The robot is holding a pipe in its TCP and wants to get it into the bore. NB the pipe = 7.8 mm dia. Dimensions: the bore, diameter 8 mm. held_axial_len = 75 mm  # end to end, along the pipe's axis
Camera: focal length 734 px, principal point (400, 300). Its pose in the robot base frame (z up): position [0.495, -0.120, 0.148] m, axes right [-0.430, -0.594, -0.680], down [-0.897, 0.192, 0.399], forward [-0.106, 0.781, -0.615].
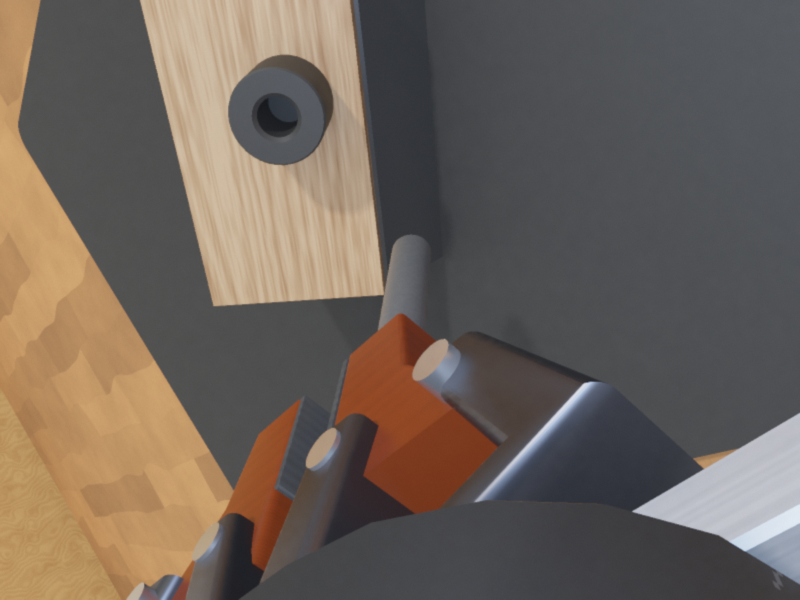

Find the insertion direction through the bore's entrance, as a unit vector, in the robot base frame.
[0.32, 0.58, -0.75]
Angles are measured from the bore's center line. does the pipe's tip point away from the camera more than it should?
no
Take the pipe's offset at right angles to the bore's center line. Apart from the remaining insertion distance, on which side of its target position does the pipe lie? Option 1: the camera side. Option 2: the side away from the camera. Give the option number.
2
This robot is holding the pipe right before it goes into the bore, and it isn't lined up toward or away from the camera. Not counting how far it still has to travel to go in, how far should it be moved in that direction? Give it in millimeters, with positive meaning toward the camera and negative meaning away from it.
+15.2 mm
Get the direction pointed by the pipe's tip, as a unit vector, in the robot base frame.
[0.33, 0.53, -0.78]
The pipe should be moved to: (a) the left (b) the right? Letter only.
a
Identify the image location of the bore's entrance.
(276, 118)
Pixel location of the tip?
(411, 252)
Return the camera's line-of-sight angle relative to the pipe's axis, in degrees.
27
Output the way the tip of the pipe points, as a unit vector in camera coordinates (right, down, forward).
[0.07, -0.50, 0.86]
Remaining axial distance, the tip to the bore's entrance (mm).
8.4 mm
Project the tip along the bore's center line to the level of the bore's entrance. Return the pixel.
(412, 235)
